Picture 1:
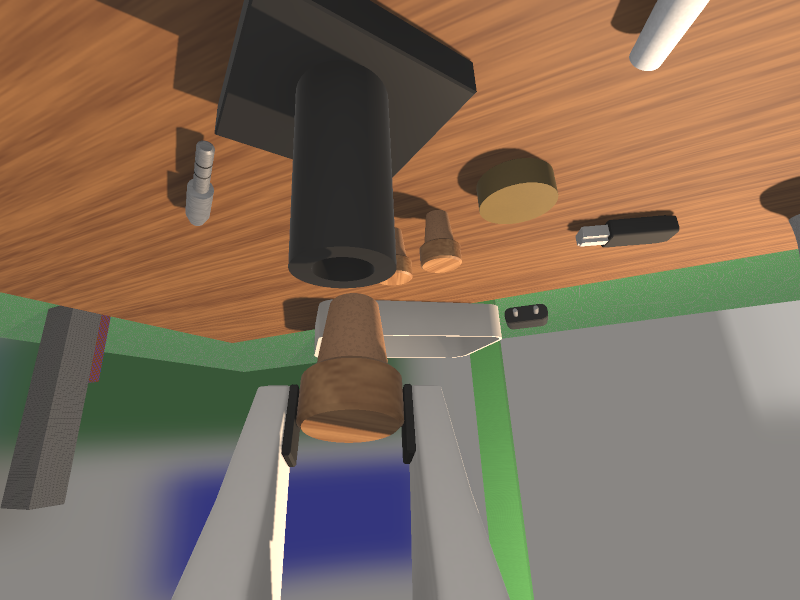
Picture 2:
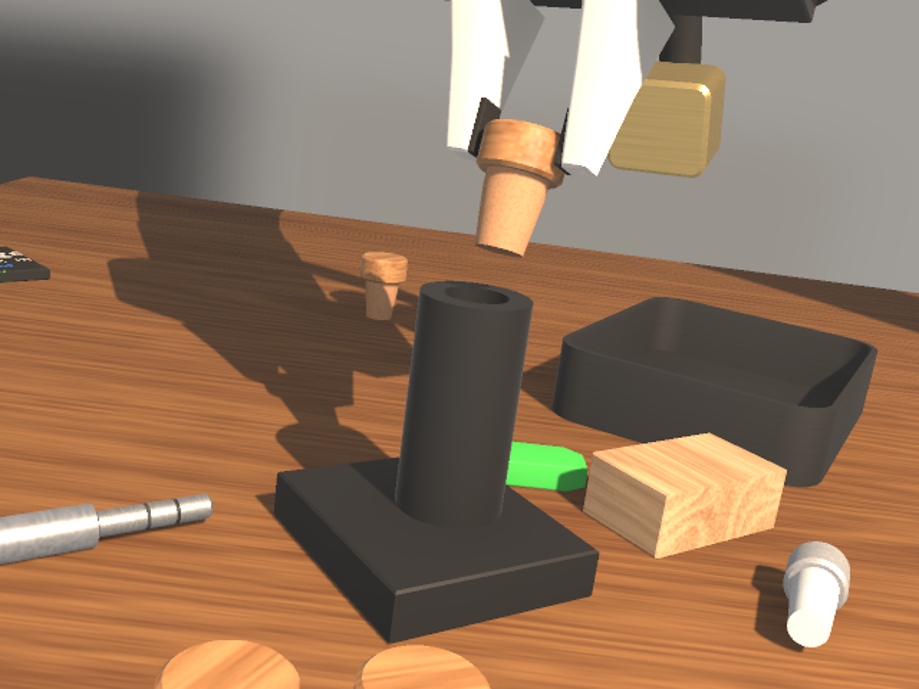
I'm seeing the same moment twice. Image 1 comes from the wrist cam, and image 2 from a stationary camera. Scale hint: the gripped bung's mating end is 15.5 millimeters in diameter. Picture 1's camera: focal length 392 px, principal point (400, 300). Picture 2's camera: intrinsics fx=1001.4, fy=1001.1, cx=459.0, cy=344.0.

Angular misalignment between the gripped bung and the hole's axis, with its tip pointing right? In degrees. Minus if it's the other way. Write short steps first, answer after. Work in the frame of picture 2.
Tip at (498, 250)
20 mm back along its center line: (519, 171)
If it were straight, that would be at (510, 168)
The difference has a component of 9.8 px right
At about 4.16 px/mm, that's 9.8 / 4.16 = 2.4 mm
Its rear end leans asin(2.4 / 20) = 7° that way, so its tip points left
=> -7
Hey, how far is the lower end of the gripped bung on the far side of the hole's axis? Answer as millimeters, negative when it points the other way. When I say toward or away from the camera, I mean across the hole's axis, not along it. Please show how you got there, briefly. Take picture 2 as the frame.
Picture 2: tip at (498, 250), hole at (476, 295)
Picture 1: tip at (354, 308), hole at (343, 270)
Let g be the gap along the axis, d the offset away from picture 2's camera, and s the offset to the right in picture 2
s ≈ 3.8 mm
In picture 2 it looks 11.4 mm out along the axis: 0.97 g + 0.23 d = 11.4
In picture 1 it looks 9.3 mm out along the axis: 0.92 g - 0.34 d - 0.19 s = 9.3
Solving: g = 11.4 mm, d = 1.4 mm
=> 1.4
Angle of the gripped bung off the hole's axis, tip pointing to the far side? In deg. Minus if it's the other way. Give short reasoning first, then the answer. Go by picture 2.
If it were straight, the gripped bung would be seen about 80° from end-on
It's seen about 97° from end-on
Its rear end leans 97 - 80 = 17° to the far side, so its tip points to the near side
=> -17
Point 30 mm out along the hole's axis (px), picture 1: (343, 386)
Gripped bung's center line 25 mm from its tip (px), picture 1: (351, 405)
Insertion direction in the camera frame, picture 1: [-0.05, -0.95, 0.31]
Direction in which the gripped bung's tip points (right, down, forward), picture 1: [-0.05, -0.80, 0.60]
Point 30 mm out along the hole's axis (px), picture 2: (493, 172)
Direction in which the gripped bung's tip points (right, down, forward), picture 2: [-0.25, 0.97, -0.02]
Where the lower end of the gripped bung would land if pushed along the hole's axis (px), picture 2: (492, 295)
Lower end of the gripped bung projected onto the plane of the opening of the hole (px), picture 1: (353, 265)
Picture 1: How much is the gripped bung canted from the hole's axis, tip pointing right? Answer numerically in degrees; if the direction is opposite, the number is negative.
2
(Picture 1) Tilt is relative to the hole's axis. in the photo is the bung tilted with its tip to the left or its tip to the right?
right
